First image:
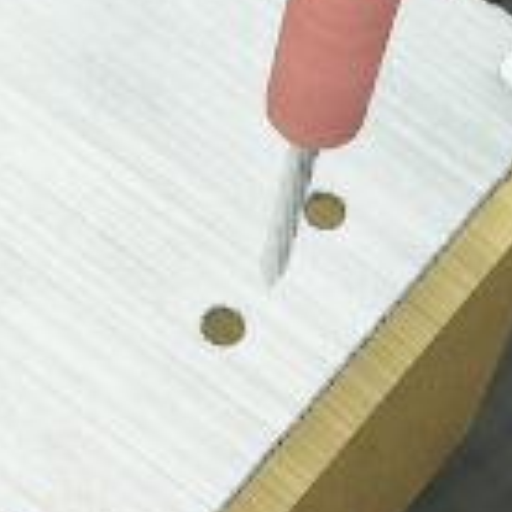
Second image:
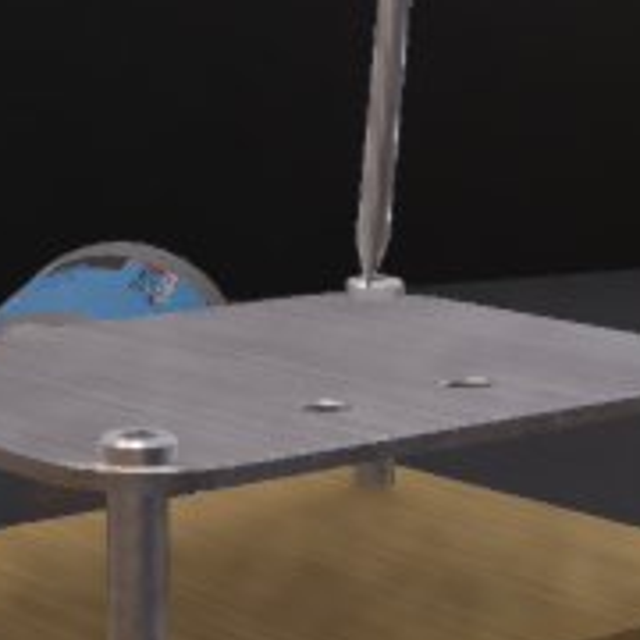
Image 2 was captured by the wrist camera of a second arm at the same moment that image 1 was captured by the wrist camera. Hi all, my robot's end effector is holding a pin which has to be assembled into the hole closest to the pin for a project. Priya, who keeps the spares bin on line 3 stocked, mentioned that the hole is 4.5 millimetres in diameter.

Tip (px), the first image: (267, 288)
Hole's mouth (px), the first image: (223, 324)
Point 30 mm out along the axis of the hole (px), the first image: (235, 189)
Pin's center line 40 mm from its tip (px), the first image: (329, 50)
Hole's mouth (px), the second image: (323, 406)
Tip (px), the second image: (368, 287)
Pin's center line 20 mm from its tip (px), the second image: (389, 59)
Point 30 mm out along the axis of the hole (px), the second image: (326, 67)
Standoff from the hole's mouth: 11 mm
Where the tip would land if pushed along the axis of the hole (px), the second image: (367, 410)
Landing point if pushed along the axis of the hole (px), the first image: (261, 332)
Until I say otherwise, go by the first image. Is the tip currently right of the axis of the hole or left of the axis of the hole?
Right
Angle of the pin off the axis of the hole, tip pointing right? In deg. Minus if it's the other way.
-4
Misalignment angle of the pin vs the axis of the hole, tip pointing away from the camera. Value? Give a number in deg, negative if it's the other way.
-4
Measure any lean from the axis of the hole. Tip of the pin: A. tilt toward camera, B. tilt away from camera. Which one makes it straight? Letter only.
B
